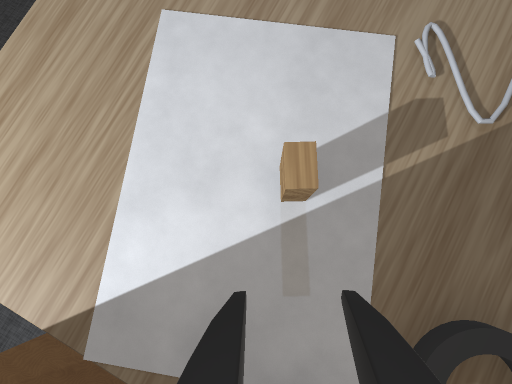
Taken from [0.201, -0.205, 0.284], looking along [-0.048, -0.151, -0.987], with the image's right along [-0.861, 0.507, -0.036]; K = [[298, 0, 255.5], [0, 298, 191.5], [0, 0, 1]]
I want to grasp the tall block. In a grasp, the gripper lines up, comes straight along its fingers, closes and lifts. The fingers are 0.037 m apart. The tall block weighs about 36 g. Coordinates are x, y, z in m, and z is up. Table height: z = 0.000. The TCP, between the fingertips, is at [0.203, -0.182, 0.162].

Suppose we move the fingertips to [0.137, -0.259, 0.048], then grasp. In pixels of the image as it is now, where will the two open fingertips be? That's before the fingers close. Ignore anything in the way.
[278, 141] and [324, 140]

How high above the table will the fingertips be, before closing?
0.048 m

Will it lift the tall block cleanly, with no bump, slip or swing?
Yes.
